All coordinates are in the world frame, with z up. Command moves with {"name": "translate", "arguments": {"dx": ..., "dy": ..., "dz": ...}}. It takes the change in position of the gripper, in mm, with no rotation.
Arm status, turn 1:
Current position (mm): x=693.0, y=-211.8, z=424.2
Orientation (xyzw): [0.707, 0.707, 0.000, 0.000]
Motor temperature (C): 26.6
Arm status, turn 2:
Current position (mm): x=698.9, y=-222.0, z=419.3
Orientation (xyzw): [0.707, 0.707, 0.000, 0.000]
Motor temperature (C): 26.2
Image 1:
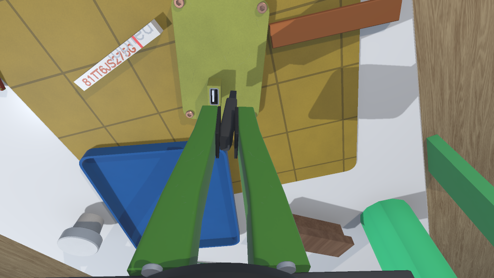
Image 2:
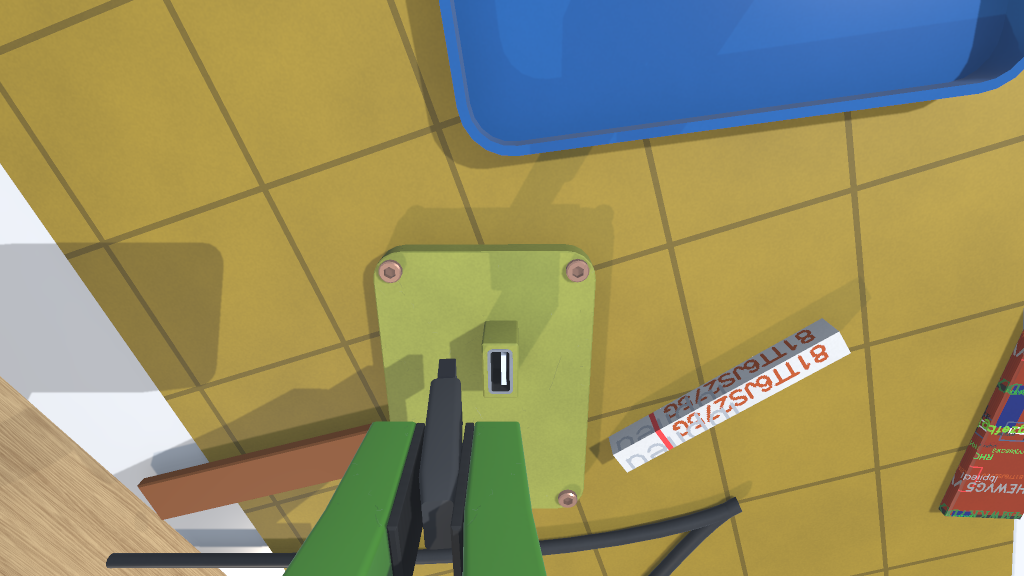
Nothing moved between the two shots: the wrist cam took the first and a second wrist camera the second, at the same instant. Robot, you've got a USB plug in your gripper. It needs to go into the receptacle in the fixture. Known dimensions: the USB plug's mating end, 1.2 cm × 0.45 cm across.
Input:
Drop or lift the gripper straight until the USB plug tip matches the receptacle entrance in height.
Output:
{"name": "translate", "arguments": {"dx": 0.0, "dy": 0.0, "dz": -1.5}}
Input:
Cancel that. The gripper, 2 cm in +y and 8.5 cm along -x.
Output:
{"name": "translate", "arguments": {"dx": -85.0, "dy": 20.0, "dz": 0.0}}
